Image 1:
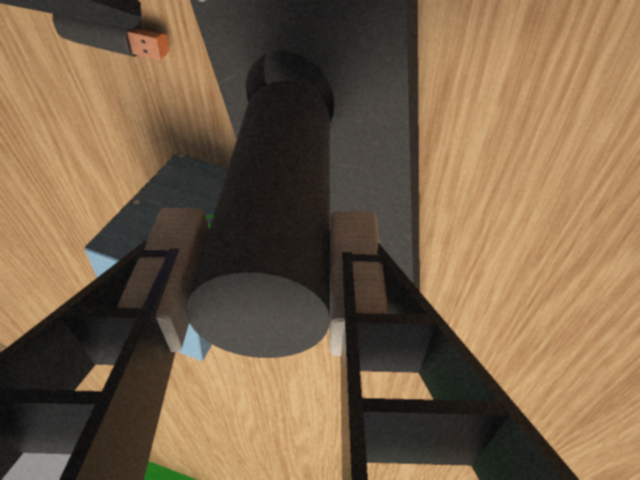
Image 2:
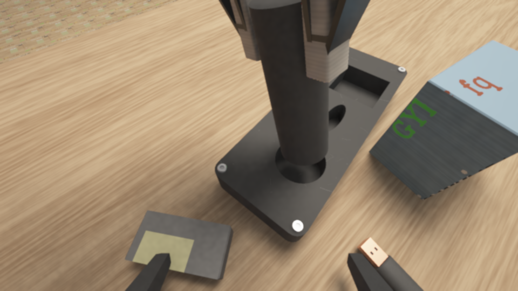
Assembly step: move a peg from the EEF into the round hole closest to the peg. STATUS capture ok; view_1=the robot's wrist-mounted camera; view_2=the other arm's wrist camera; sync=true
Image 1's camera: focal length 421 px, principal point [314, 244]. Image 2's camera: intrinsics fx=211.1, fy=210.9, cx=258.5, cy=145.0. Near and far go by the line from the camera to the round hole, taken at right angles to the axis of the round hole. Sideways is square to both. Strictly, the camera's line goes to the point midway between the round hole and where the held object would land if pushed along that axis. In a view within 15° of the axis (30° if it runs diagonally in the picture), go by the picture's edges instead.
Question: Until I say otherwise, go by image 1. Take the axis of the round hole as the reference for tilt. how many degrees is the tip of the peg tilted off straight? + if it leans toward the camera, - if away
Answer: -12°
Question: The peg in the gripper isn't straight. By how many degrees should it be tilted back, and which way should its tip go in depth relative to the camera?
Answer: 12°, tip toward the camera
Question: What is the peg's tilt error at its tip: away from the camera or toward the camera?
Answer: The tip is off by 12° away from the camera.
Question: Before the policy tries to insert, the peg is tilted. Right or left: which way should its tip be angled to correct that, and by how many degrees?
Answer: Right, 13 degrees
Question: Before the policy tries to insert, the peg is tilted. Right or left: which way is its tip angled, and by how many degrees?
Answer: Left, 13 degrees
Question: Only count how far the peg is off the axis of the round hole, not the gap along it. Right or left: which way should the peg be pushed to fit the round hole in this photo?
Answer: It should be pushed to the left.
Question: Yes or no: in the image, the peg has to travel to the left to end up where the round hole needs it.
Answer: Yes
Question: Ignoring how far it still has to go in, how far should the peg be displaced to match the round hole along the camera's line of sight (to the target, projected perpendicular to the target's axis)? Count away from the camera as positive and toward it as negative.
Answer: -1.8 mm
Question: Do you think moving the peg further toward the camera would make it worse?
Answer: No
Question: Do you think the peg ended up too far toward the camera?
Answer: No
